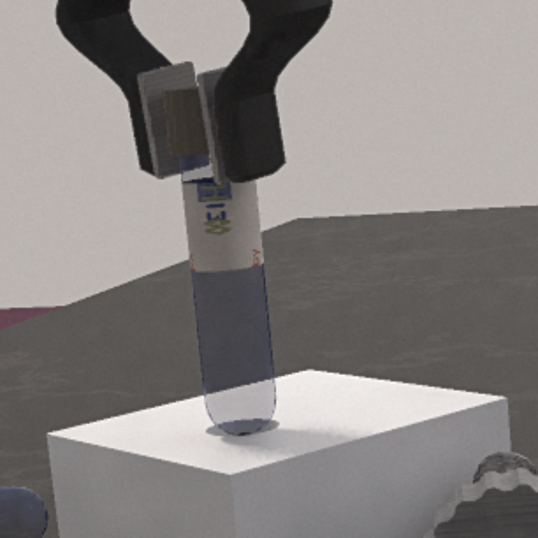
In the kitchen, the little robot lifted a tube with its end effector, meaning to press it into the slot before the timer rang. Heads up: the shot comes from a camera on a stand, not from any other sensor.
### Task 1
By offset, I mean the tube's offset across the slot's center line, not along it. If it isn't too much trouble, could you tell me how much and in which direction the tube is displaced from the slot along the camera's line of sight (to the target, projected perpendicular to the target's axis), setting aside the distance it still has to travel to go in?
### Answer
8.2 mm toward the camera
